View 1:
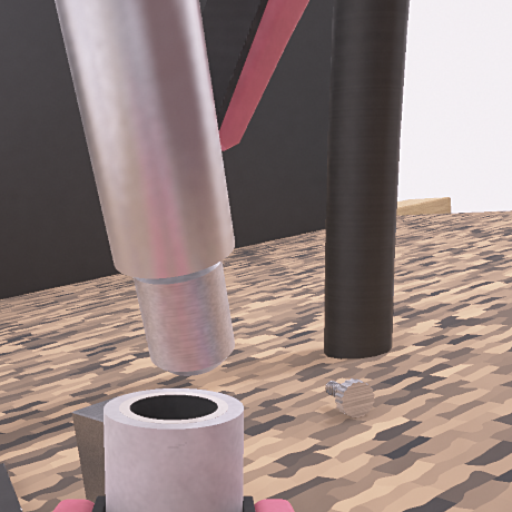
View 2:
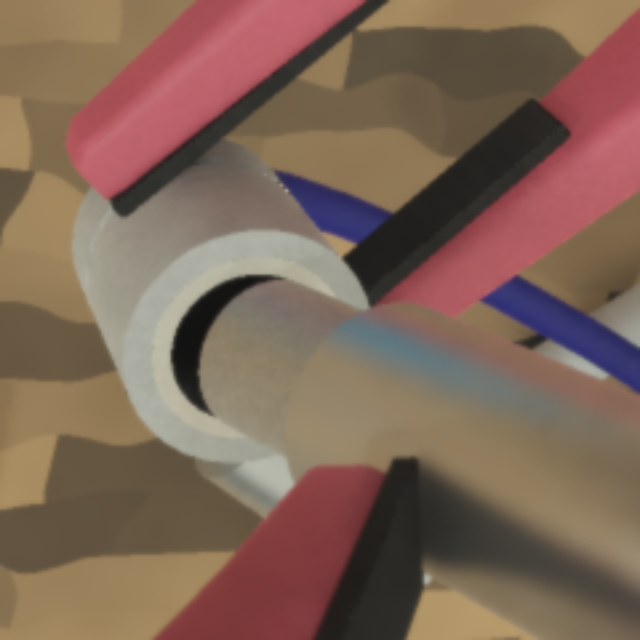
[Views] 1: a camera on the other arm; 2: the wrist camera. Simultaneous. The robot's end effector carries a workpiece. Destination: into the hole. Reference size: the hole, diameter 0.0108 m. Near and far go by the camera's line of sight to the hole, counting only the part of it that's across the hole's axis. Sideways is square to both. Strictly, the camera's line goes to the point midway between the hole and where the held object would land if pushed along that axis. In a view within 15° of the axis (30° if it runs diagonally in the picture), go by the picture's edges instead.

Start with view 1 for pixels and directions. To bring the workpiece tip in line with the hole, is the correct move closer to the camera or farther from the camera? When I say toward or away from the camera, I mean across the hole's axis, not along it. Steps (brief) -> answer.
View 1: leading end at x=194, y=360, hole at x=173, y=407
View 2: leading end at x=256, y=350, hole at x=251, y=348
Let g be the gap along the axis, d the offset away from view 1's camera, and s the offset to the right in view 1
s ≈ 2.5 mm
In view 1 it looks 5.5 mm out along the axis: 0.96 g + 0.29 d = 5.5
In view 2 it looks 0.2 mm across the axis (right is positive): -0.97 d - 0.23 s = 0.2
Solving: g = 6.0 mm, d = -0.8 mm
Answer: Farther
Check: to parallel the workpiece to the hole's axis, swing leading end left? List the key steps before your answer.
Leading end at x=194, y=360
30 mm back along its center line: x=147, y=107
If it were straight, that would be at x=193, y=98
The difference has a component of 45.3 px left
At about 9.37 px/mm, that's 45.3 / 9.37 = 4.8 mm
Its back end leans asin(4.8 / 30) = 9° that way, so its leading end points right
Answer: Yes
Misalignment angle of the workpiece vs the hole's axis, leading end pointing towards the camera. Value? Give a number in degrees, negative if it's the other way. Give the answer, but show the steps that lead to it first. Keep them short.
If it were straight, the workpiece would be seen about 77° from end-on
It's seen about 60° from end-on
Its back end leans 77 - 60 = 17° closer to the camera, so its leading end points farther from the camera
Answer: -17
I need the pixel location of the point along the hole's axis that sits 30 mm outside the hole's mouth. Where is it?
x=172, y=154
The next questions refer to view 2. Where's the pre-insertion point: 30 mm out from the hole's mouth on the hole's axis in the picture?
x=376, y=556
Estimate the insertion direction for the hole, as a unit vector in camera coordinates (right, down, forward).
[-0.43, -0.27, 0.86]
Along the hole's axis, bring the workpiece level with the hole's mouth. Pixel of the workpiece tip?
x=236, y=316
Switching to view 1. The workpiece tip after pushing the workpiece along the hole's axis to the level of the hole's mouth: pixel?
x=194, y=408
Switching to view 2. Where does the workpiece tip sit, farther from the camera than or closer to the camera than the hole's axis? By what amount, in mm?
2.6 mm closer
